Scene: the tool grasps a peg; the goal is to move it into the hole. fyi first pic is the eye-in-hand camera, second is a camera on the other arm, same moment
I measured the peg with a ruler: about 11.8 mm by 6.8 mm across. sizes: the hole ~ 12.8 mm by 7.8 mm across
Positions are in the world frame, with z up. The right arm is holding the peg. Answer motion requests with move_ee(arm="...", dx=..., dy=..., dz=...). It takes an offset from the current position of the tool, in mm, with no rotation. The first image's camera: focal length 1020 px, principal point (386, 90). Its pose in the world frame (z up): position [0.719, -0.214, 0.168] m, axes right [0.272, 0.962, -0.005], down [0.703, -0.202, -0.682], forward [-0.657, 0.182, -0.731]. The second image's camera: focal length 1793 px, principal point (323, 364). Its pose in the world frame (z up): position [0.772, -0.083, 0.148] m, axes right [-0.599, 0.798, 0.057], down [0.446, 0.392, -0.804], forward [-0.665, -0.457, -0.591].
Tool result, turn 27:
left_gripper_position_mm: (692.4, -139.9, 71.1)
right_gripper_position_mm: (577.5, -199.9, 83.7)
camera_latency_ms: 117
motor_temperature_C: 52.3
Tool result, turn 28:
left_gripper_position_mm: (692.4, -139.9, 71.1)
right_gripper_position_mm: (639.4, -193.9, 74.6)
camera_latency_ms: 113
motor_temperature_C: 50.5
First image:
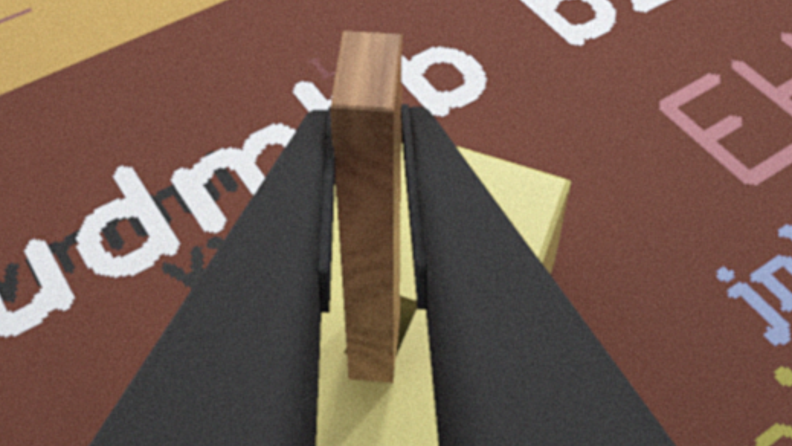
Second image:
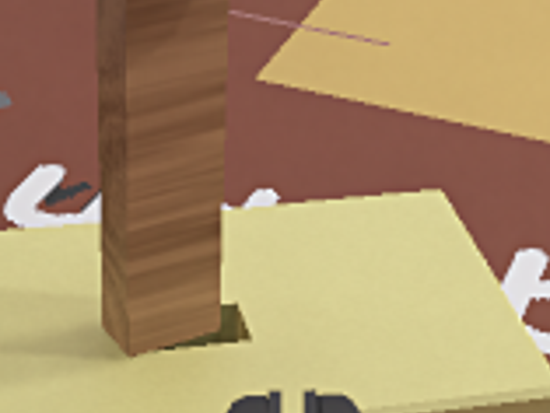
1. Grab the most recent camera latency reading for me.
113 ms

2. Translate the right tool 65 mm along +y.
move_ee(arm="right", dx=0.0, dy=65.0, dz=0.0)
